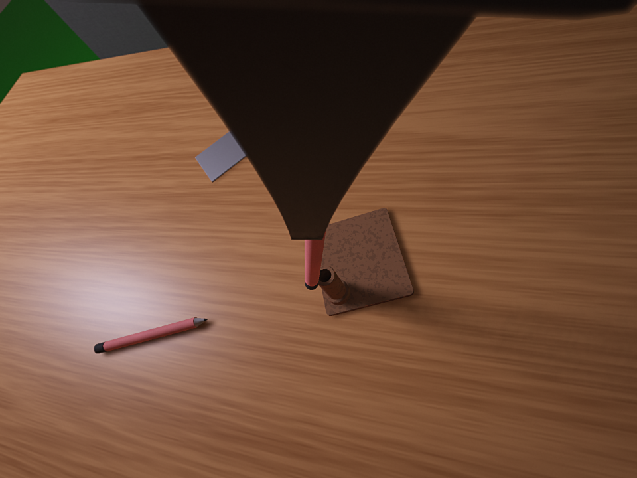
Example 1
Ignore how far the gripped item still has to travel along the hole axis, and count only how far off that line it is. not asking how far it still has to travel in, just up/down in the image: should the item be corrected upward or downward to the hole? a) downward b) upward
b

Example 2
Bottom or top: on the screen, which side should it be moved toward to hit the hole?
top

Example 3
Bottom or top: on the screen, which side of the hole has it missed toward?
bottom

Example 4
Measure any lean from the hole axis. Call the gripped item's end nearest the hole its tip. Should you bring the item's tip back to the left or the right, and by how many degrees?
The right, 18°

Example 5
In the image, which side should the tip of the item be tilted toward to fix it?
Right

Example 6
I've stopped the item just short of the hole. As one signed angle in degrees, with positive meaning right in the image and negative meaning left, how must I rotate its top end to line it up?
-18°

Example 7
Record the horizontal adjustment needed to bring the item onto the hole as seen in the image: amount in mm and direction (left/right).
8 mm right

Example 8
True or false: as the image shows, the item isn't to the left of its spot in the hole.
False

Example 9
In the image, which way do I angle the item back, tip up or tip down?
Tip down
